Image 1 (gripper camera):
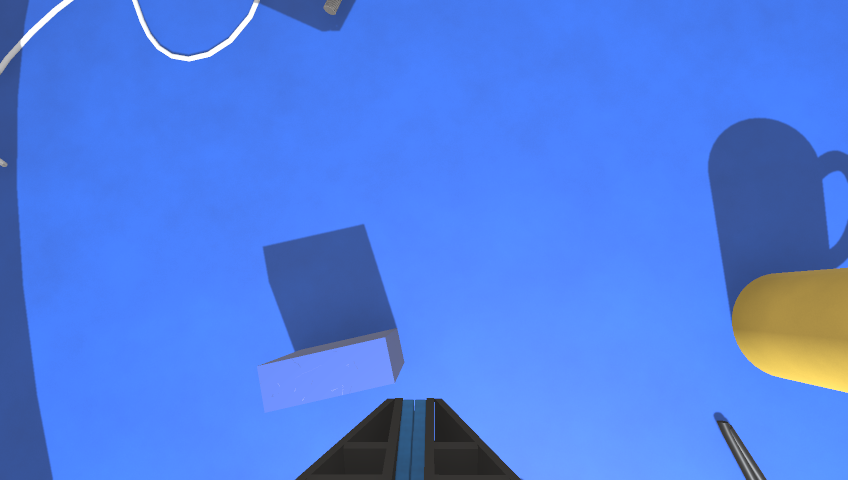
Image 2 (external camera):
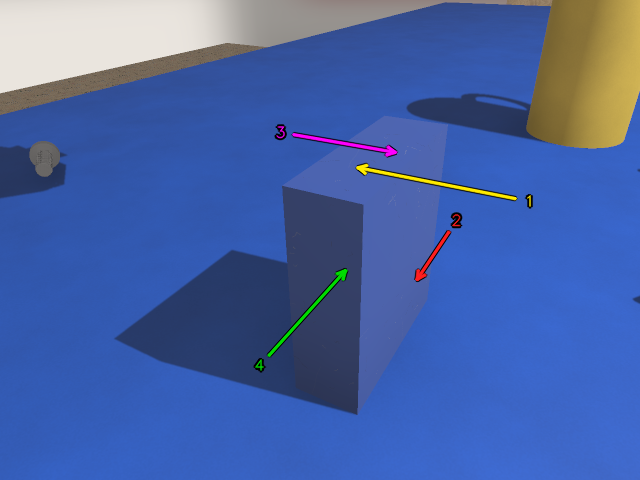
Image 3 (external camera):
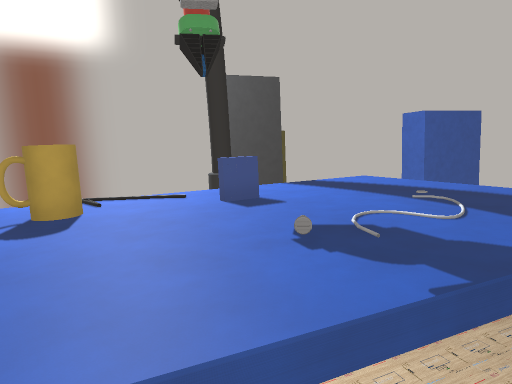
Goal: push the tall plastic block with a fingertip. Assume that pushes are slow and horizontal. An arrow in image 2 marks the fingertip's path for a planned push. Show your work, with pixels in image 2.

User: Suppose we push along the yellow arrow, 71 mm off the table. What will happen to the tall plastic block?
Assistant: Center of mass: [371, 256]
Path: [515, 198] to [358, 167]
The push is 71 mm up, and the edge of the base is 12 mm past the center of mass.
Tipping takes table friction over about 0.2, and most tables have more.
Answer: It starts to tip over.
